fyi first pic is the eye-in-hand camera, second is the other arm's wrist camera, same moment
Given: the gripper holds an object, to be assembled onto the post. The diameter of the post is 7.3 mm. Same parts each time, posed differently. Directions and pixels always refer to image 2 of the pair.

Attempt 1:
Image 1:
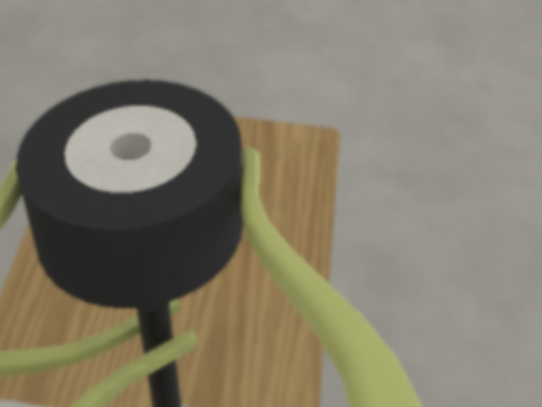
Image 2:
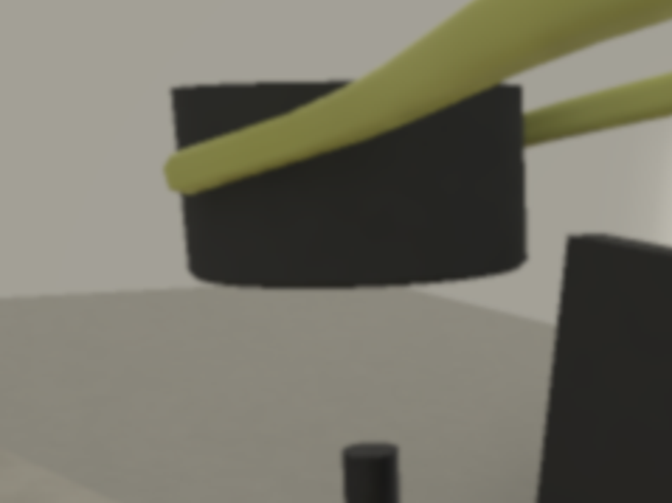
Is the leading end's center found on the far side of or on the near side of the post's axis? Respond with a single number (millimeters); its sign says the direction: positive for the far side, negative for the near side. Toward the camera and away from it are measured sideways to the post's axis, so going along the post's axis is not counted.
0

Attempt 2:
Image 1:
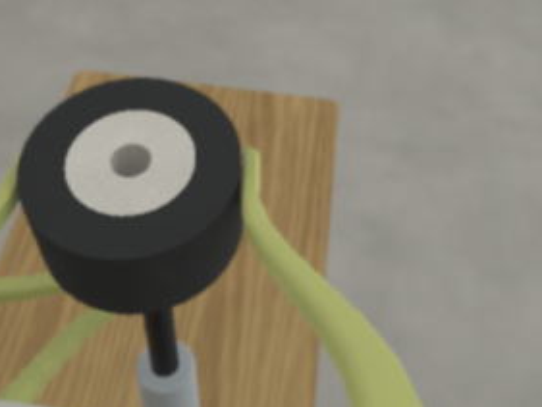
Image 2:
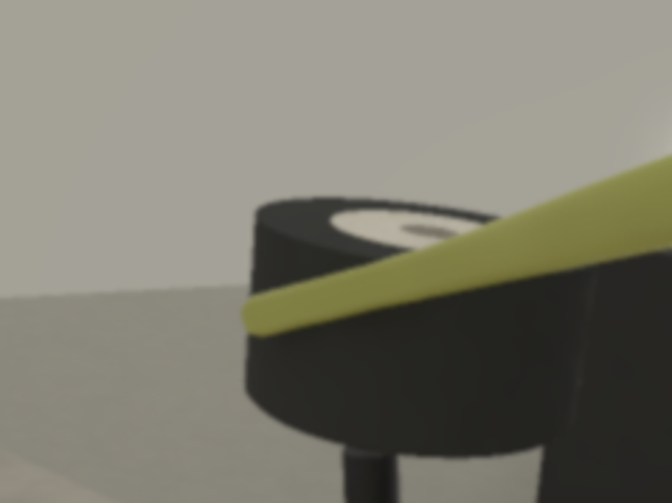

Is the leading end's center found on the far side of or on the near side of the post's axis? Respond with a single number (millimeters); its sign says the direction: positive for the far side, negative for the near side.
-3

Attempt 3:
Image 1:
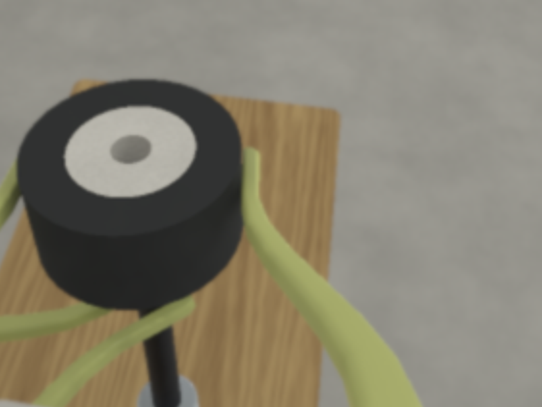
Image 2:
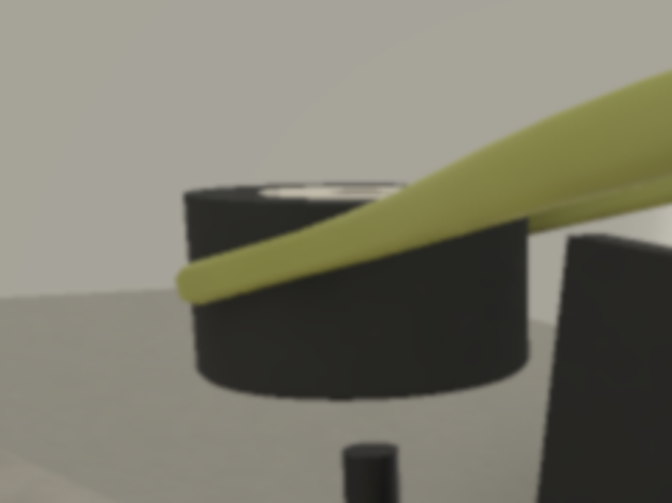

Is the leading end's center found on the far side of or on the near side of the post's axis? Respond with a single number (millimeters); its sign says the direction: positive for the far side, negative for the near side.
0

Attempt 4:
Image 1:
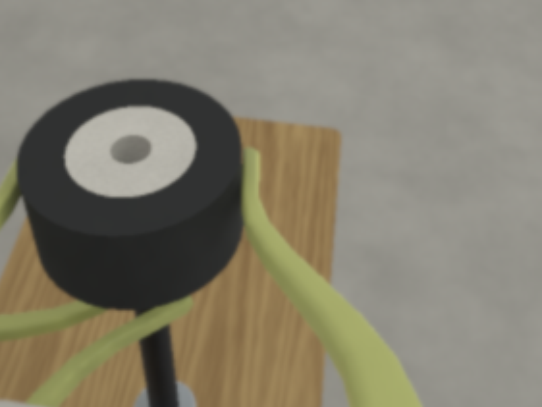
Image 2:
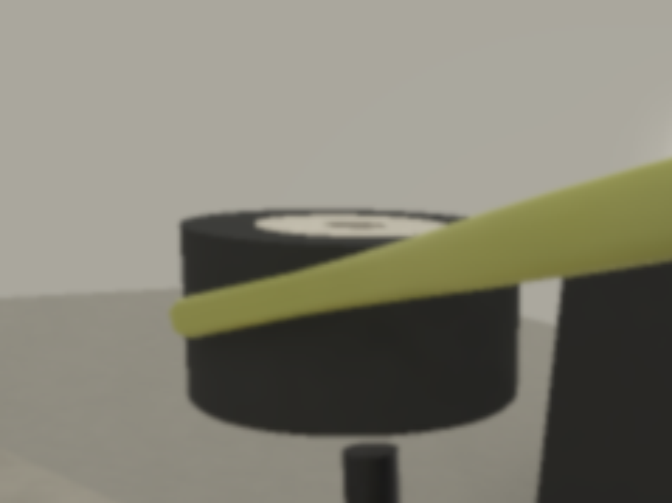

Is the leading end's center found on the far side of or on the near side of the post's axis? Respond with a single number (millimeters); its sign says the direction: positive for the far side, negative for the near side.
1
